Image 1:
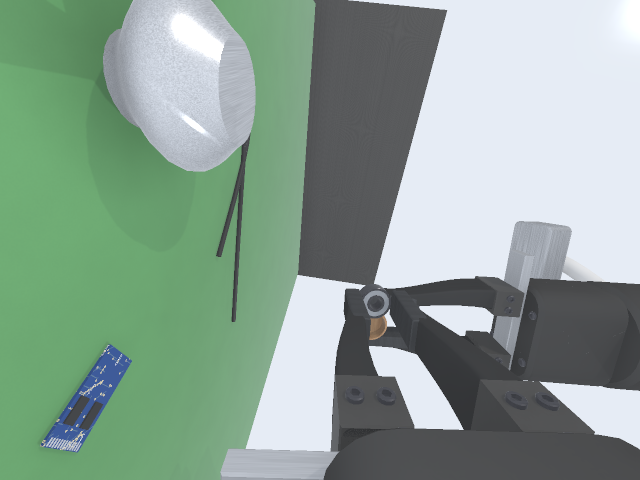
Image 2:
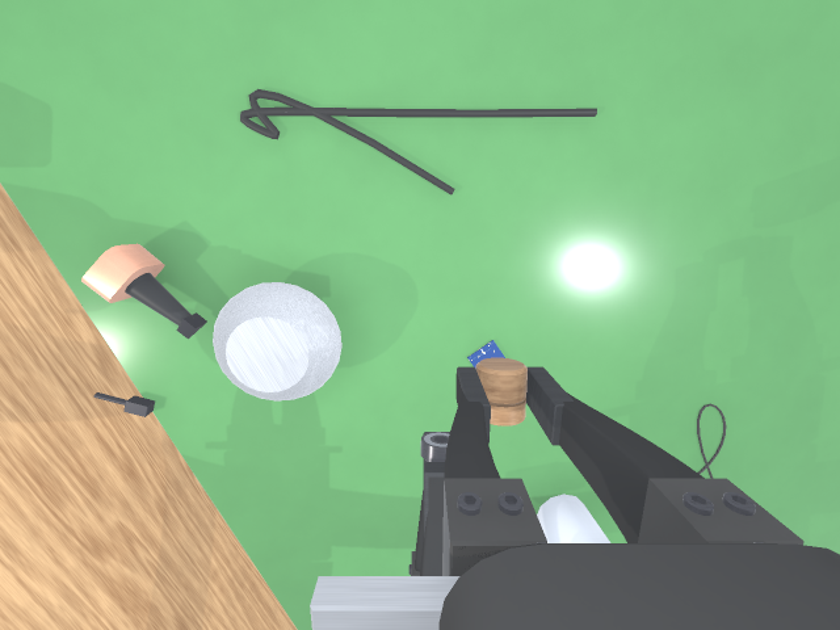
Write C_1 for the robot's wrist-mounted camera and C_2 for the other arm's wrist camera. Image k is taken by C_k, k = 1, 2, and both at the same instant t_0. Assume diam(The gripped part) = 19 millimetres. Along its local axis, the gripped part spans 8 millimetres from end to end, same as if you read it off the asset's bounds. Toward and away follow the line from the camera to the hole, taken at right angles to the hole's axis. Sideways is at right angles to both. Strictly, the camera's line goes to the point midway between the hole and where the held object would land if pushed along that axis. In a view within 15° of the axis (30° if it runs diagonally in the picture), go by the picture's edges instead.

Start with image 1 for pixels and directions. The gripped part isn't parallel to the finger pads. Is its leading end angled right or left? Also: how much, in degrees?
6° left
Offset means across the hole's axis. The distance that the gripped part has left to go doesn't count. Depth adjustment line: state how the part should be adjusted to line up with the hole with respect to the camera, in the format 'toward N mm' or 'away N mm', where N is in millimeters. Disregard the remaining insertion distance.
away 25.5 mm
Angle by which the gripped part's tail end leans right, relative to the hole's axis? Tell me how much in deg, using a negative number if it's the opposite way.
7
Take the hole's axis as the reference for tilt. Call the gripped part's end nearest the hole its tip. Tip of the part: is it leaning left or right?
Left.
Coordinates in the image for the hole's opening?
[371, 325]
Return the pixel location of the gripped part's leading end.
[371, 298]
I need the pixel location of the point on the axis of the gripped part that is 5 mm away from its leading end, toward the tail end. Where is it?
[374, 301]
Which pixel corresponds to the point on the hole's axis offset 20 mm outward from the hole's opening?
[377, 342]
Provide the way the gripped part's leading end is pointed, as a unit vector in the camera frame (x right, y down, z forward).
[-0.11, -0.17, 0.98]
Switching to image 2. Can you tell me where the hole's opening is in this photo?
[499, 414]
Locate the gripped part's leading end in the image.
[441, 439]
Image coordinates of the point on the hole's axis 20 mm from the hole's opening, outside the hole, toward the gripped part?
[498, 455]
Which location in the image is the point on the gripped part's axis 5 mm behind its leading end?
[440, 449]
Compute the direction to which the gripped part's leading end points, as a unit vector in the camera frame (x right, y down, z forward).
[0.04, -1.00, -0.06]
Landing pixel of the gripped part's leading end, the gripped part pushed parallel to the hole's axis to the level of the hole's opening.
[441, 410]
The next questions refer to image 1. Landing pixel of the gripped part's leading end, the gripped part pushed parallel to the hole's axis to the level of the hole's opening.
[367, 289]
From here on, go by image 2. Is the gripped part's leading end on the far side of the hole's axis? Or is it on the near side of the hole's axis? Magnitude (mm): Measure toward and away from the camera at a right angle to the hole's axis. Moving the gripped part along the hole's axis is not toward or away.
0.5 mm to the far side
